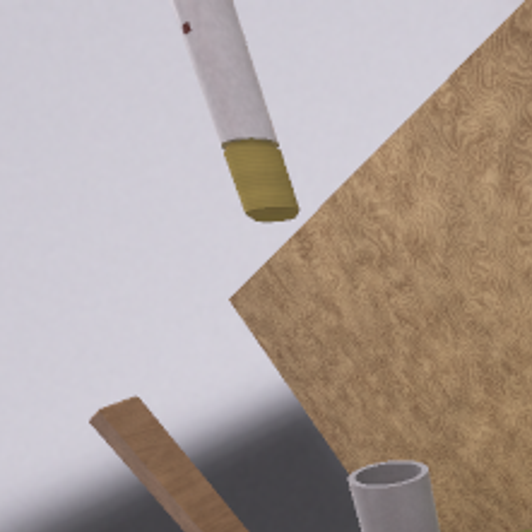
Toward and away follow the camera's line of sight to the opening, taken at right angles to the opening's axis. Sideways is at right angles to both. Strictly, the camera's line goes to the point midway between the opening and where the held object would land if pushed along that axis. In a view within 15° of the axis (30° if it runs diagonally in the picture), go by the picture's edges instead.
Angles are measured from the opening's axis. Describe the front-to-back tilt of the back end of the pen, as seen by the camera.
Leaning away from the camera

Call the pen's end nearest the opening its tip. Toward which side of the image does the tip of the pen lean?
Right

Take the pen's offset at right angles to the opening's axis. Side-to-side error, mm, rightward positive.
-9.3 mm

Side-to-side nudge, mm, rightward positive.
9.3 mm
